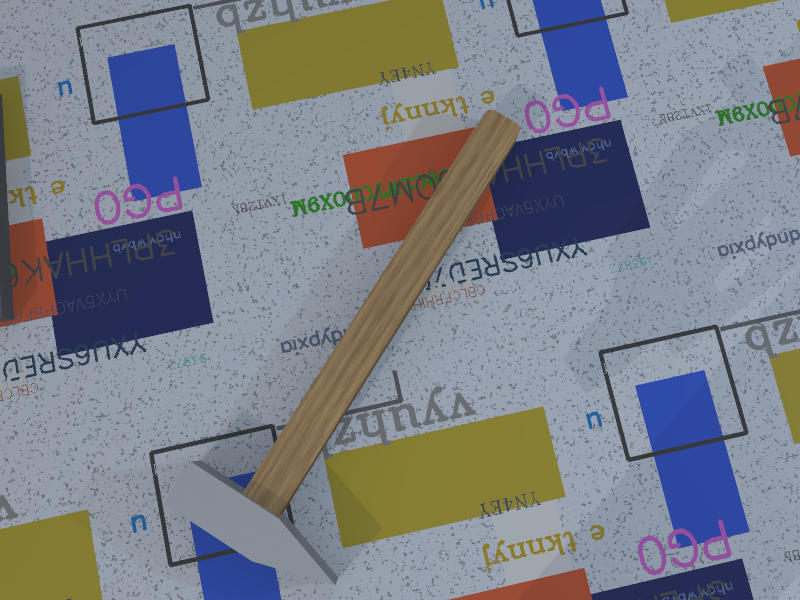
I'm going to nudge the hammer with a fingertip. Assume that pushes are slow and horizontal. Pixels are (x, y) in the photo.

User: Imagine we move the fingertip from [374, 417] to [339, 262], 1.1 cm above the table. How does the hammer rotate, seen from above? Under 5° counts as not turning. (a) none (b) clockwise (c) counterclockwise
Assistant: c
